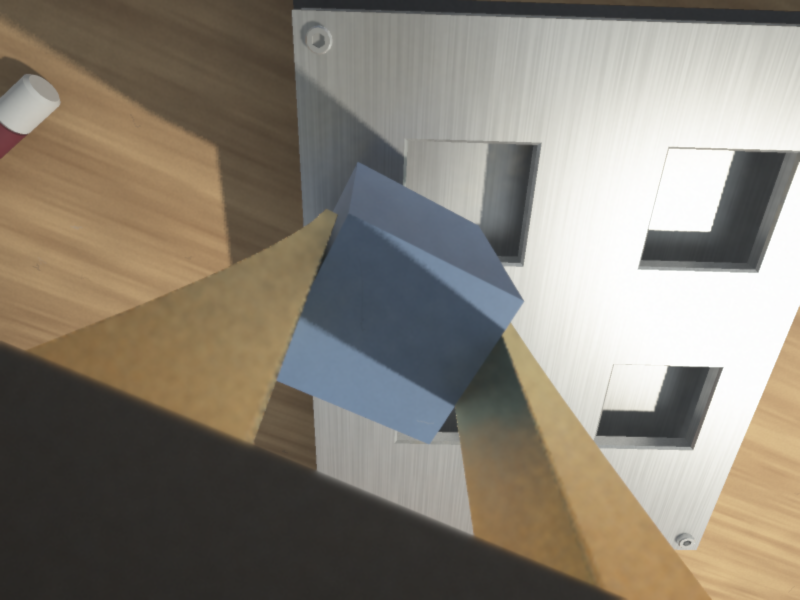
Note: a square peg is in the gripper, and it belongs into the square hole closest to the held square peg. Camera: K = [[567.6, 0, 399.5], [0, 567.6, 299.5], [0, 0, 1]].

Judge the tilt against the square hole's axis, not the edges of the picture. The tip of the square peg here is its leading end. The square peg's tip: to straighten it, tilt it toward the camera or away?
Toward, by 5°.
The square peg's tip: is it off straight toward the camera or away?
Away, by 5°.
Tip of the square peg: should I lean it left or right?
Right.
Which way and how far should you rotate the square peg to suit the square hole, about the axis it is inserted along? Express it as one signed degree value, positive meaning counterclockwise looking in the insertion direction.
+26°
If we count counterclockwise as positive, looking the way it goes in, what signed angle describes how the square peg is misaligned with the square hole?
-26°
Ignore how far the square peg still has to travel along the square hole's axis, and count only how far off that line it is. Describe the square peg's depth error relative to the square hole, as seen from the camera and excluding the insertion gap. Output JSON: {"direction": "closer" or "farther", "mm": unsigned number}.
{"direction": "farther", "mm": 2.5}
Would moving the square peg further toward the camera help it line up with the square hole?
Yes
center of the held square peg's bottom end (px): (387, 252)
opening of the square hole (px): (467, 206)
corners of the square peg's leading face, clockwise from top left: (357, 161), (478, 225), (414, 332), (299, 279)
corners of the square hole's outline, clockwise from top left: (407, 141), (538, 145), (521, 264), (403, 260)
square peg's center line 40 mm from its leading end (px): (392, 333)
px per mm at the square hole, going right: 4.1
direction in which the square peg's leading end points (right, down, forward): [-0.04, -0.39, 0.92]
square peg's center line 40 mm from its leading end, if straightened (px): (382, 353)
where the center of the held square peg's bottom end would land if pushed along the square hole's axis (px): (389, 225)
